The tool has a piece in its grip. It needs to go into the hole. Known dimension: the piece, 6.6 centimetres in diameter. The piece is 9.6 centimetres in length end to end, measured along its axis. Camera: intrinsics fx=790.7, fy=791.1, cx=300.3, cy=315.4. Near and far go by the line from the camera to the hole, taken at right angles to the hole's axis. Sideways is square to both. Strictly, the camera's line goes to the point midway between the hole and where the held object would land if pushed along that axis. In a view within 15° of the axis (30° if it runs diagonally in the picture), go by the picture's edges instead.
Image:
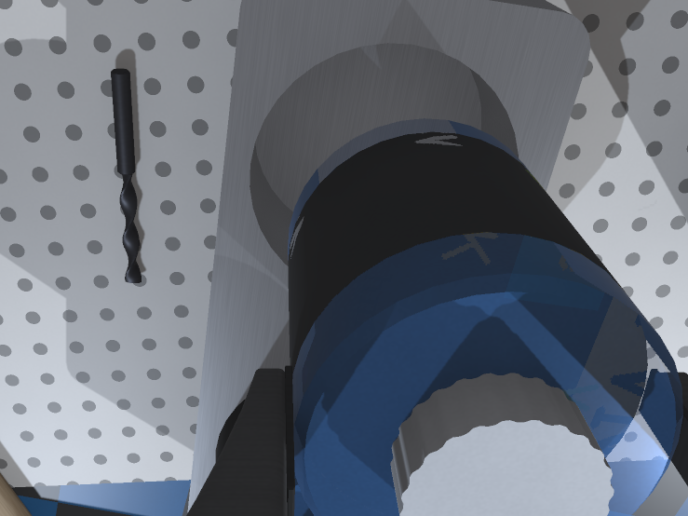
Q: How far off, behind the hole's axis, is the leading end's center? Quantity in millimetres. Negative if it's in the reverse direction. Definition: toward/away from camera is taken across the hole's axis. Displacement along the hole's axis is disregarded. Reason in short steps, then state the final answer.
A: Leading end at (414, 241), hole at (383, 182)
Gap along the axis ≈ 0.2 mm
Pushed straight in, it lands at (414, 241)
Its miss has a component of 65.9 px away from the viewer
Scale that way ≈ 3.59 px/mm
Offset = 65.9 / 3.59 = 18.4 mm
Answer: 18.4
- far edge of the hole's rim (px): (421, 292)
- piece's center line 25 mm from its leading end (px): (430, 287)
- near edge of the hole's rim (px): (340, 53)
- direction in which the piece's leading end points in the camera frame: [-0.02, -0.50, 0.86]
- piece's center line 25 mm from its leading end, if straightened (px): (430, 287)
